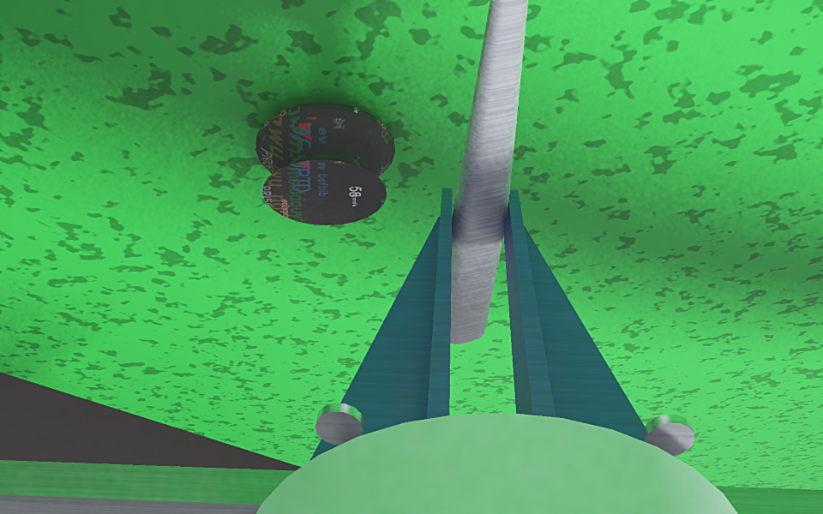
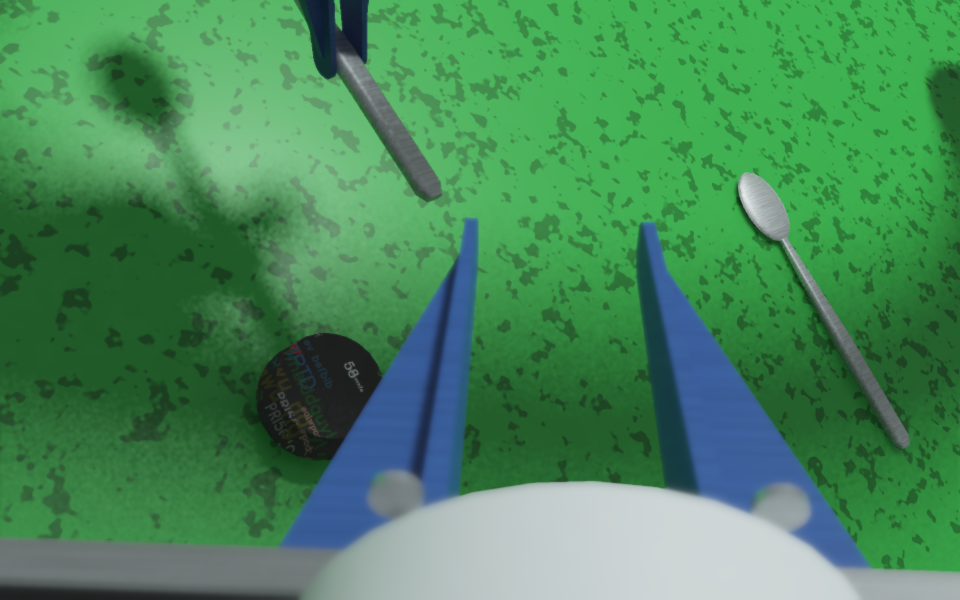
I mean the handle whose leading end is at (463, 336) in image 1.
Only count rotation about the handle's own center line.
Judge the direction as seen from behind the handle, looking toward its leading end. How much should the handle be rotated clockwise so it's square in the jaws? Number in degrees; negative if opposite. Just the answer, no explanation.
16

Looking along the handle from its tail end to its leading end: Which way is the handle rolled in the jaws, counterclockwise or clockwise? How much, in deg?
counterclockwise, 16°

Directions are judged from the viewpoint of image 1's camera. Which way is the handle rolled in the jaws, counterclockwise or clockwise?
counterclockwise

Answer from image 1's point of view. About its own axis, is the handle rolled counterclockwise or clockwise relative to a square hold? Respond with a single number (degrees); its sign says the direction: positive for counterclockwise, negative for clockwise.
16
